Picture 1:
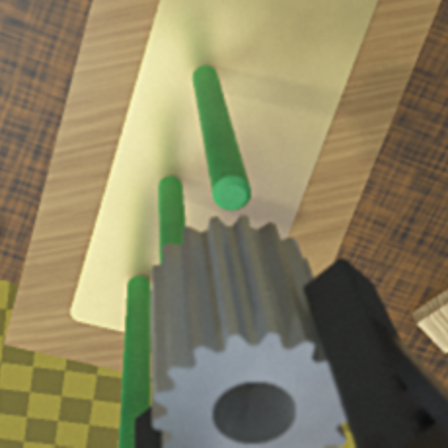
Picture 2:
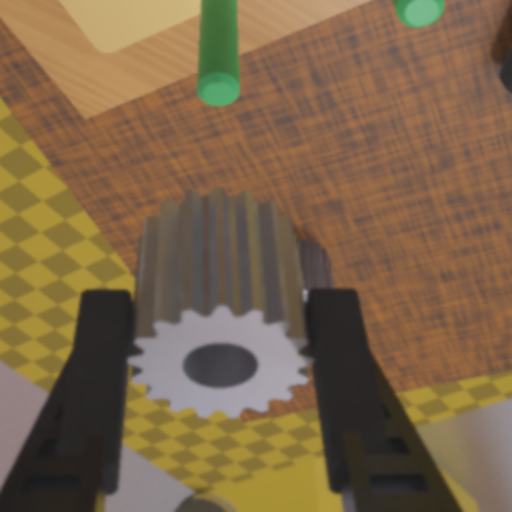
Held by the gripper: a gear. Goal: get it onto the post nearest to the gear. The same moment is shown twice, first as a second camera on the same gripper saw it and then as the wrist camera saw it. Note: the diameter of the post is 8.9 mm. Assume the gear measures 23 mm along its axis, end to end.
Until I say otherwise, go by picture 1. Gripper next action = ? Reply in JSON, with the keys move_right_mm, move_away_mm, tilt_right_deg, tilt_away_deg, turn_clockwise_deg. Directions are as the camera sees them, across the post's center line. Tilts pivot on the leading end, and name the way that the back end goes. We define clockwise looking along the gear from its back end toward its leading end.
{"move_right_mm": 3.8, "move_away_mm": 5.5, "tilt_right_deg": 0, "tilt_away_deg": -3, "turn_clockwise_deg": 0}
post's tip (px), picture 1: (232, 197)
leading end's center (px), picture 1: (230, 282)
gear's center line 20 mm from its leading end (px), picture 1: (250, 393)
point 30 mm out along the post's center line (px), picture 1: (255, 297)
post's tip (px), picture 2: (218, 93)
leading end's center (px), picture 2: (217, 243)
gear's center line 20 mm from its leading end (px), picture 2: (219, 348)
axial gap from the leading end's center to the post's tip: 0.032 m
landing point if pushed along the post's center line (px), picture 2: (218, 118)
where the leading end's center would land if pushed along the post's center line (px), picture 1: (211, 178)

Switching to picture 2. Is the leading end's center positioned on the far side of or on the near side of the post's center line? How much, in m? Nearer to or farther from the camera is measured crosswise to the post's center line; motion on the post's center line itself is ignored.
far side, 0.007 m

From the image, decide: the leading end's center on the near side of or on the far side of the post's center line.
far side
